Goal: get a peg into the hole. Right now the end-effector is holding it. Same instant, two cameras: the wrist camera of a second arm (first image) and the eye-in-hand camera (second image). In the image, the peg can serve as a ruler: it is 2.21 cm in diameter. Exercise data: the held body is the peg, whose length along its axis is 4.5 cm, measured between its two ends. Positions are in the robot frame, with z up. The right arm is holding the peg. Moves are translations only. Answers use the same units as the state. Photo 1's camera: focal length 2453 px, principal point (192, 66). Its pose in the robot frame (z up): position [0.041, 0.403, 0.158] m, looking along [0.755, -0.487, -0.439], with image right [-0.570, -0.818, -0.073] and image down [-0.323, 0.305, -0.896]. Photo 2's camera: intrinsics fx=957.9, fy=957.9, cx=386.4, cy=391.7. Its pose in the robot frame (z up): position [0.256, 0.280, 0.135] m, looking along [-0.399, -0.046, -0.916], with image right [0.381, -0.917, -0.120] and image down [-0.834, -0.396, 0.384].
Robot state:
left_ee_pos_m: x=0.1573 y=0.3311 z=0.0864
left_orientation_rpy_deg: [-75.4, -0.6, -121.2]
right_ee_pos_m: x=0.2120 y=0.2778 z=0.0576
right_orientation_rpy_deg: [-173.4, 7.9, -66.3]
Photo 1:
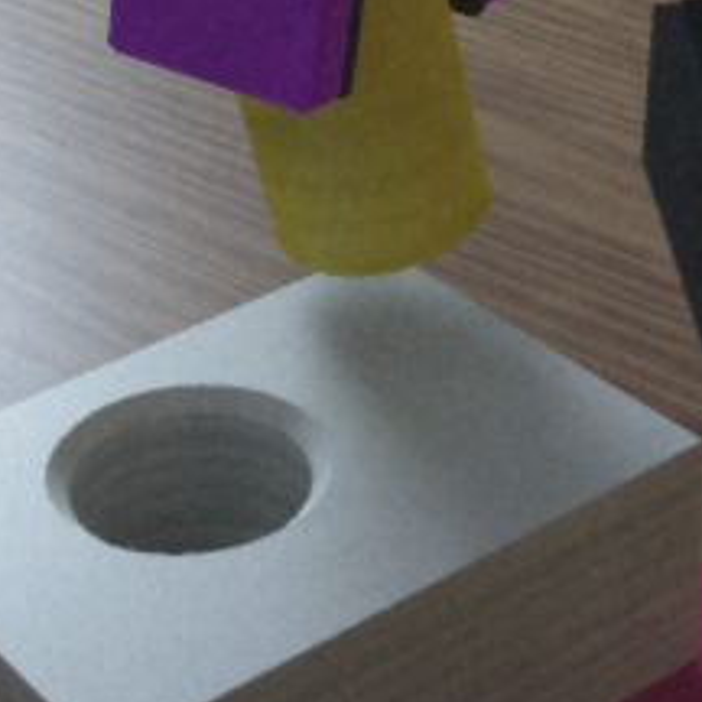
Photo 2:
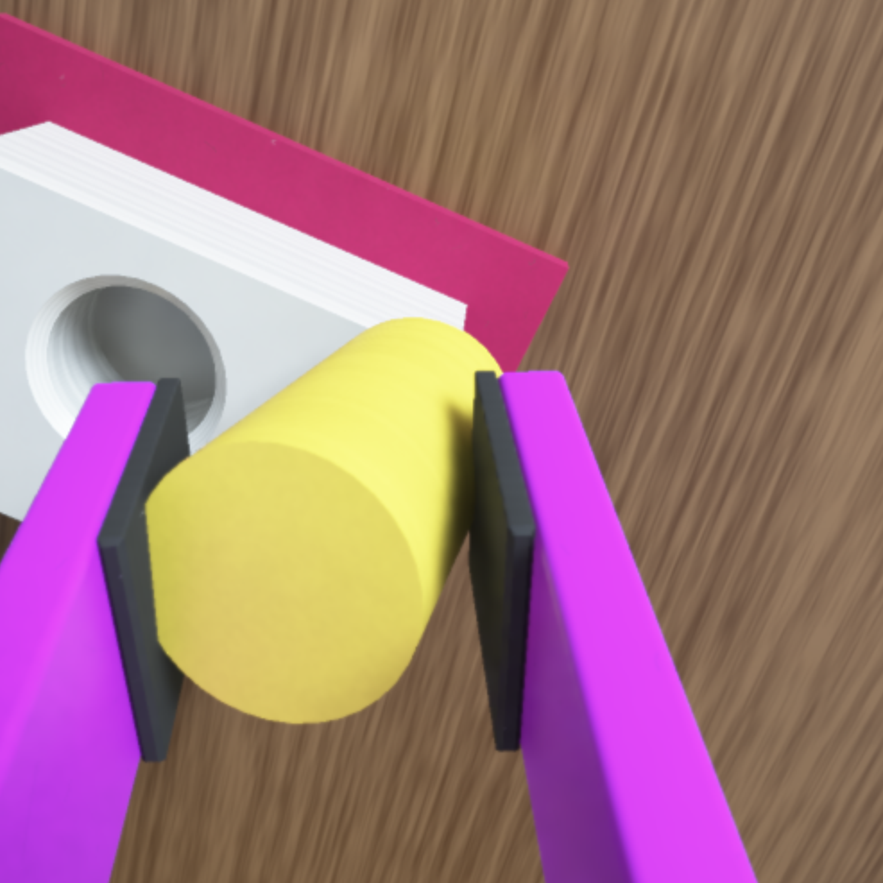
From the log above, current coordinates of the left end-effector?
x=0.1573 y=0.3311 z=0.0864
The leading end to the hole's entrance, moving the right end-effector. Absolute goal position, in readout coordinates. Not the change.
x=0.1975 y=0.3123 z=0.0506
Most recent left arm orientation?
[-75.4, -0.6, -121.2]
